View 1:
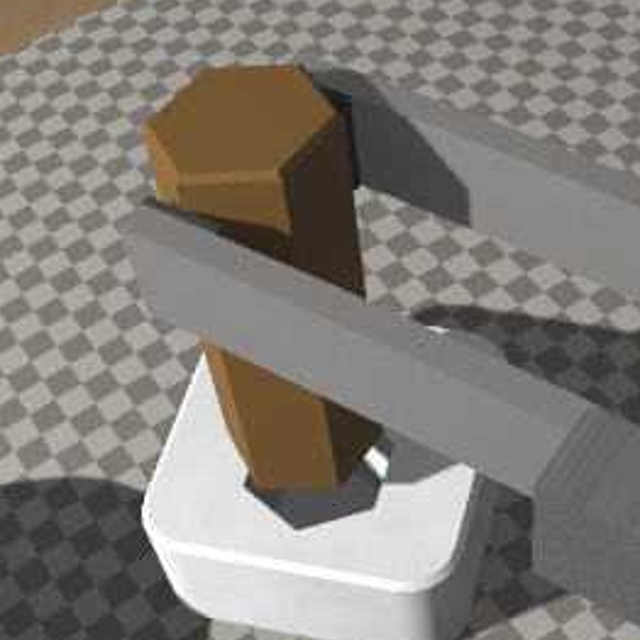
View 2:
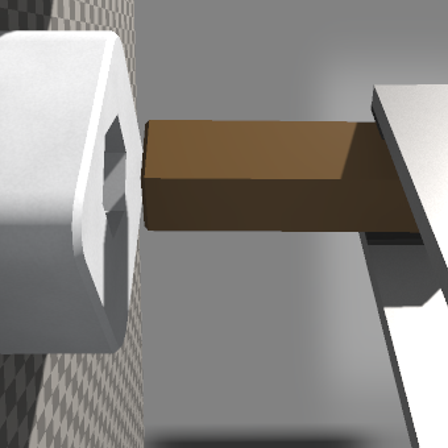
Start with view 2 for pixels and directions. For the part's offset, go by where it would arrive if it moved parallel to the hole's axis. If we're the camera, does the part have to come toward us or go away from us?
toward us
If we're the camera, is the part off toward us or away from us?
away from us
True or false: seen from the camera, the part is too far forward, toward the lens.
False
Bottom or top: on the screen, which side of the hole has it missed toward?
top
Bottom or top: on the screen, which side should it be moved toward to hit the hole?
bottom
